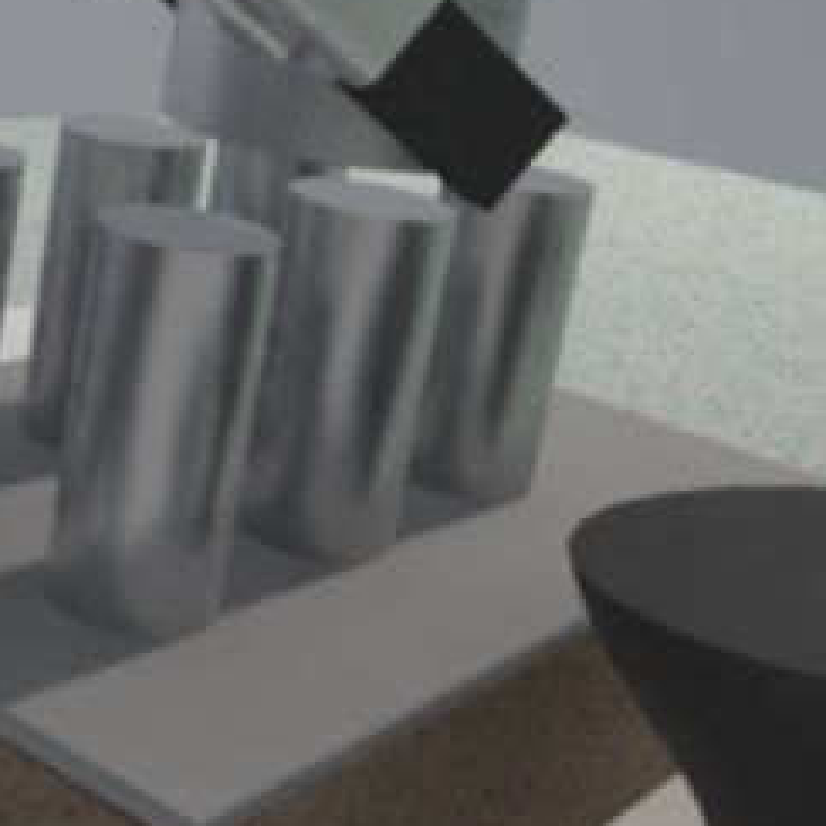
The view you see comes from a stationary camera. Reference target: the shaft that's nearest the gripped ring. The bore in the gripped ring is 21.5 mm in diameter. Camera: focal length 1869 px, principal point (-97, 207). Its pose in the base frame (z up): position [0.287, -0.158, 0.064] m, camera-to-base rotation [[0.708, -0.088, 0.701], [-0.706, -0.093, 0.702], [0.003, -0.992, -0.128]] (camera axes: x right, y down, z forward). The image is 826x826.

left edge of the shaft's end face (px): (97, 213)
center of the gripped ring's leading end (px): (326, 133)
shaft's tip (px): (189, 228)
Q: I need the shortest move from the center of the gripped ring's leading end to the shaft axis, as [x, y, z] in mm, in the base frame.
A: [-6.8, 10.3, 1.7]
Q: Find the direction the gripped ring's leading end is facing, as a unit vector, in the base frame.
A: [0.00, 0.16, -0.99]
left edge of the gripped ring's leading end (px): (161, 107)
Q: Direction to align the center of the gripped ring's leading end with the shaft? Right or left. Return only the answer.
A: left
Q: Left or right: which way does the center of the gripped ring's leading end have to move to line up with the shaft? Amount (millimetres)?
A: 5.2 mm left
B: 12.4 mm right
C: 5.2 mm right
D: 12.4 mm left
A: D
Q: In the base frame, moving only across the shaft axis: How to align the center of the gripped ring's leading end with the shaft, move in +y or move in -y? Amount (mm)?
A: +y, 10.3 mm
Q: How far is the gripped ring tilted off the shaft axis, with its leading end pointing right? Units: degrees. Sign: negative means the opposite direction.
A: 0
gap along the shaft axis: 12.5 mm
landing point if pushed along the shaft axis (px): (306, 247)
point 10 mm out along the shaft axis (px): (203, 137)
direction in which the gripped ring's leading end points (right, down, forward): [-0.12, 0.96, 0.24]
